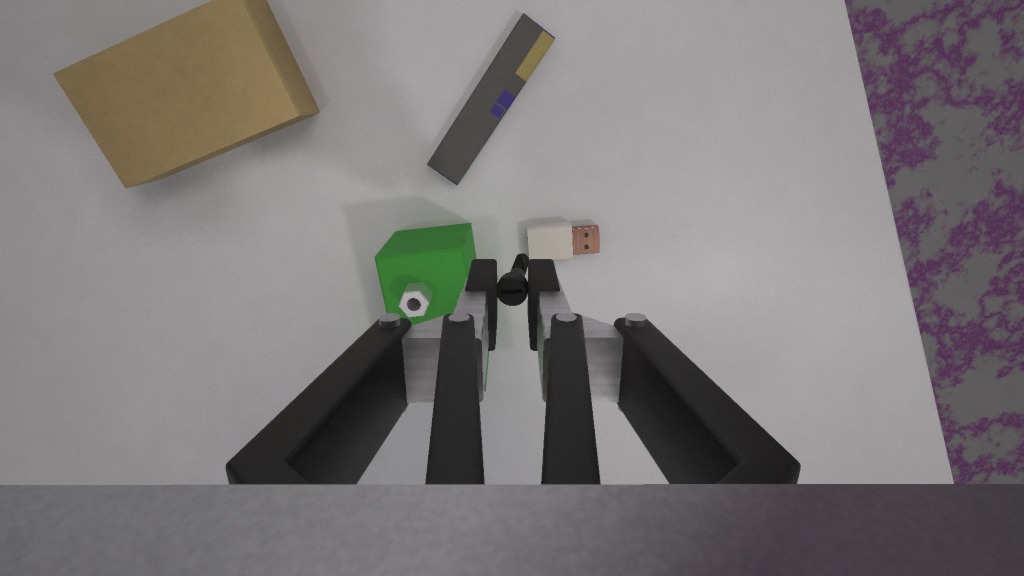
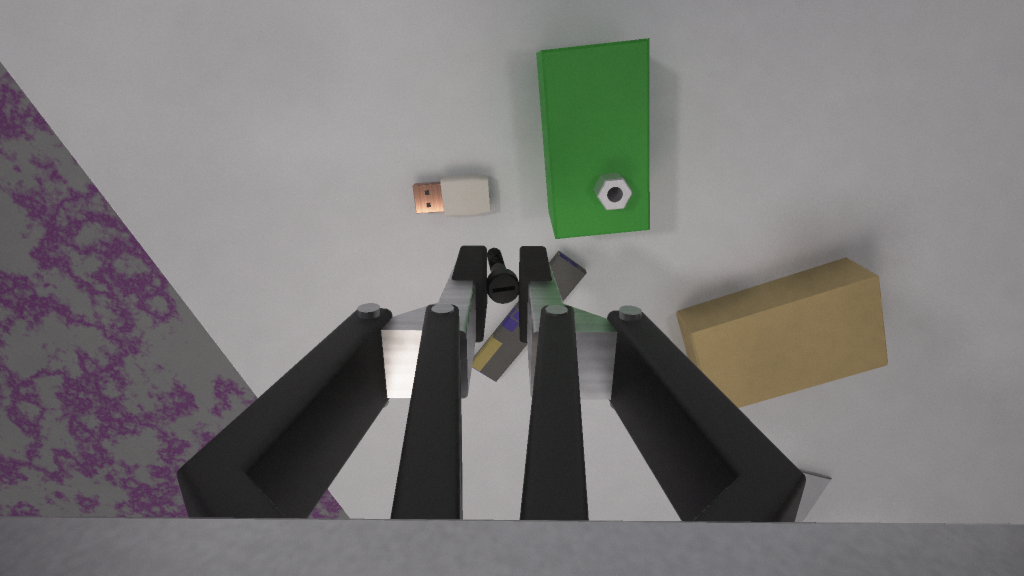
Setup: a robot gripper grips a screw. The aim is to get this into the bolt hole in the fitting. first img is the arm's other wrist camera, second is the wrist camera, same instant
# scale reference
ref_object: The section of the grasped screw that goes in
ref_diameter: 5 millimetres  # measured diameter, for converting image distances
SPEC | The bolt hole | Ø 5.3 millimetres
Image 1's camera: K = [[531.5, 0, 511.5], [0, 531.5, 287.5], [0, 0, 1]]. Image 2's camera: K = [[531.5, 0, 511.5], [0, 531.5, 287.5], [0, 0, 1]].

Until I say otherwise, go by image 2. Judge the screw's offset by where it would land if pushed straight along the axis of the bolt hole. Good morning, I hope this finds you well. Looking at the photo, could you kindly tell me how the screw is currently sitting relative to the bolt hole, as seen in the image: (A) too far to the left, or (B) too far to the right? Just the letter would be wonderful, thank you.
A
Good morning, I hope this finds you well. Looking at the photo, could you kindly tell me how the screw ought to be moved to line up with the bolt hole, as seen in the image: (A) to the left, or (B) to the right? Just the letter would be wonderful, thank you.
B
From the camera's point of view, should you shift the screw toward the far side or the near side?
The near side
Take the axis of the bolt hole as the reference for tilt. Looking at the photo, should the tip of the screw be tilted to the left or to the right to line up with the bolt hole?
To the right.
